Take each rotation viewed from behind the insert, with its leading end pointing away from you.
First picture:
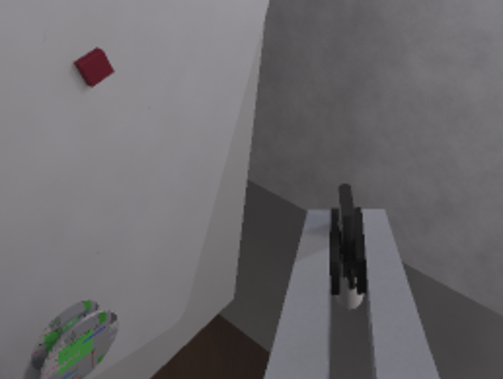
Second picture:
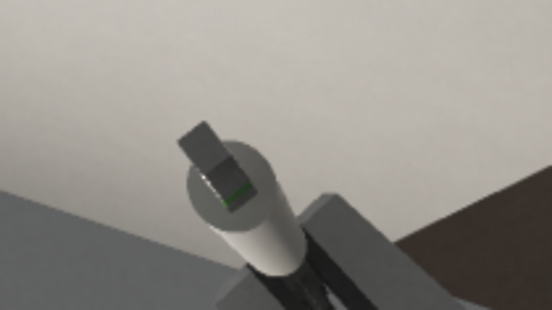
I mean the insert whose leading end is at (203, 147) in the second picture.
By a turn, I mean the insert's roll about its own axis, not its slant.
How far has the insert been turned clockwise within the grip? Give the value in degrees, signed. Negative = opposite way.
-6
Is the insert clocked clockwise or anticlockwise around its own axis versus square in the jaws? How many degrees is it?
6° anticlockwise
